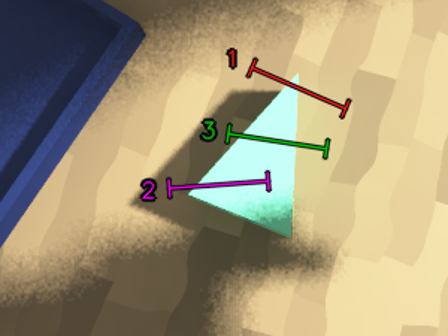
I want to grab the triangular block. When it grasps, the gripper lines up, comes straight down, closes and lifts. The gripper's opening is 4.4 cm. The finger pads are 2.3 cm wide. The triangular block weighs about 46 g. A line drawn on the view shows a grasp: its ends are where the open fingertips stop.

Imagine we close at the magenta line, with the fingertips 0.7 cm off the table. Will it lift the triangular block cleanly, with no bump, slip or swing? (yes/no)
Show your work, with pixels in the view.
Open fingertips: (169, 188) and (268, 181)
Way in: a finger hits the triangular block at (268, 202).
Answer: no
